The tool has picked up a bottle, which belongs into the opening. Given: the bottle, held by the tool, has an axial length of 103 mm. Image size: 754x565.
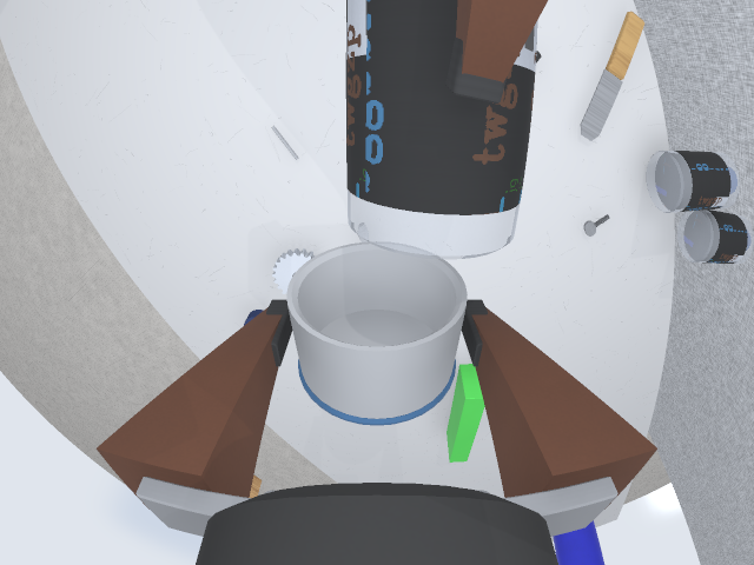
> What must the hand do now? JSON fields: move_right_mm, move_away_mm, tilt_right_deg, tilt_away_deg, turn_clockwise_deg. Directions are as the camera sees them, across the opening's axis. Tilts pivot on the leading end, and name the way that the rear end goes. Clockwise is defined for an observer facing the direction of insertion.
{"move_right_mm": -18.3, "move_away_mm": -2.3, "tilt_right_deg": 0, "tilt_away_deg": -5, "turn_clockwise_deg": 0}
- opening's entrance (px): [376, 285]
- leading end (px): [431, 224]
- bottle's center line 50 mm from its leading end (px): [440, 74]
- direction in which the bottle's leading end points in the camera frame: [-0.01, 0.86, 0.51]
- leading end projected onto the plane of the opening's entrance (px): [425, 284]
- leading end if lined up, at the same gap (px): [376, 225]
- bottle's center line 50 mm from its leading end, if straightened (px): [440, 74]
